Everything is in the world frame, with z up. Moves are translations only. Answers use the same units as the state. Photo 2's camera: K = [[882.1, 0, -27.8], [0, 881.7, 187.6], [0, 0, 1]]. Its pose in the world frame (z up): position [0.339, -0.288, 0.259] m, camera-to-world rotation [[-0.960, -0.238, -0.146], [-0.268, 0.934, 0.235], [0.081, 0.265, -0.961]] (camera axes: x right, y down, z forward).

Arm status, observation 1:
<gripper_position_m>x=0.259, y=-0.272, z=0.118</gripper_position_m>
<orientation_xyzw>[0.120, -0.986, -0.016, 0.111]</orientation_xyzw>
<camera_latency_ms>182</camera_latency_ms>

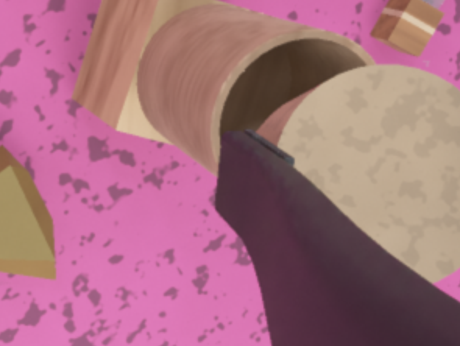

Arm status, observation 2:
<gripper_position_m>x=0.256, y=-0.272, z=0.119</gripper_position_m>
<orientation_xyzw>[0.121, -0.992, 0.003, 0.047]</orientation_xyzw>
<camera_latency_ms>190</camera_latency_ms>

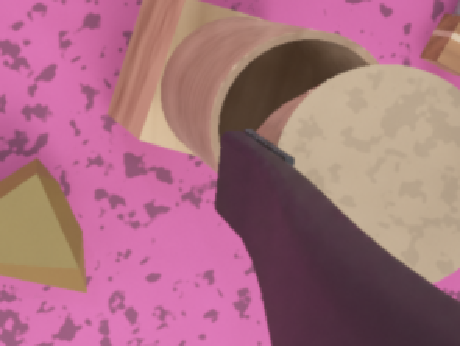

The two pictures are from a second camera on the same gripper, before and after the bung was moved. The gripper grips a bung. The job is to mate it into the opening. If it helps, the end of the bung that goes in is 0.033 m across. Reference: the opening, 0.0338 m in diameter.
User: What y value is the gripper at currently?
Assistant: -0.272
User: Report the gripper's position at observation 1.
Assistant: x=0.259, y=-0.272, z=0.118
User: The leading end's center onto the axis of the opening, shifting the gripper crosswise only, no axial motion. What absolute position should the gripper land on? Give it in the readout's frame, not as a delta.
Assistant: x=0.258, y=-0.284, z=0.119
